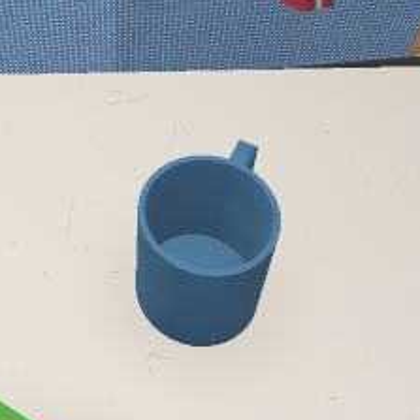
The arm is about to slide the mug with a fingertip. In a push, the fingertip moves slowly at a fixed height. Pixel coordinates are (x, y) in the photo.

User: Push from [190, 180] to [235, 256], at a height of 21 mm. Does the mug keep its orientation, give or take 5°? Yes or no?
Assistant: No
